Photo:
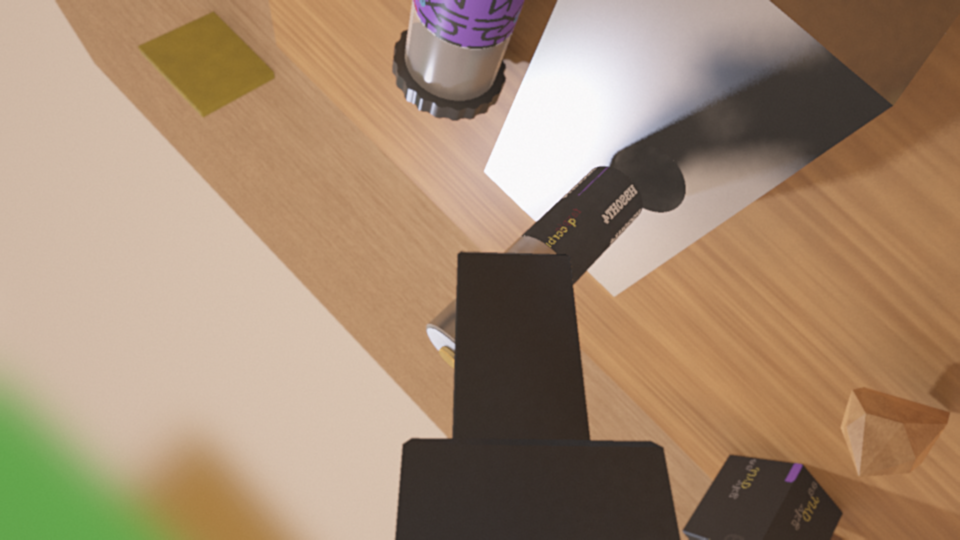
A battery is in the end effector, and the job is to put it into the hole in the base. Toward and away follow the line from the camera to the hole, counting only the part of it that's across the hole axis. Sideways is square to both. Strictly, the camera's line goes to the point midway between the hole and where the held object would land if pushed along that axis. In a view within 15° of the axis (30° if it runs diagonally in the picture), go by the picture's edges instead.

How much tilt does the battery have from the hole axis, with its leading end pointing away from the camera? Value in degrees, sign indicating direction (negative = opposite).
-3
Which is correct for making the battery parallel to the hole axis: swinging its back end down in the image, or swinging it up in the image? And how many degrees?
Up, 1°
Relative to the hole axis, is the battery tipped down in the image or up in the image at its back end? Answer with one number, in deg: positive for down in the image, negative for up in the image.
+1
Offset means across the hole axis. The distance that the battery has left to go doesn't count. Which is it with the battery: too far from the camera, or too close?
Too far from the camera, 6.2 mm.
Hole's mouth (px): [648, 179]
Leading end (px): [614, 192]
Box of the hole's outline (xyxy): [614, 144, 686, 212]
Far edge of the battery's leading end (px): [600, 207]
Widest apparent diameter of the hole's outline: 80 px
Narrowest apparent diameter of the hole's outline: 58 px
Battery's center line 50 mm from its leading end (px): [452, 355]
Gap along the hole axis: 3.2 mm
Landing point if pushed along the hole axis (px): [622, 184]
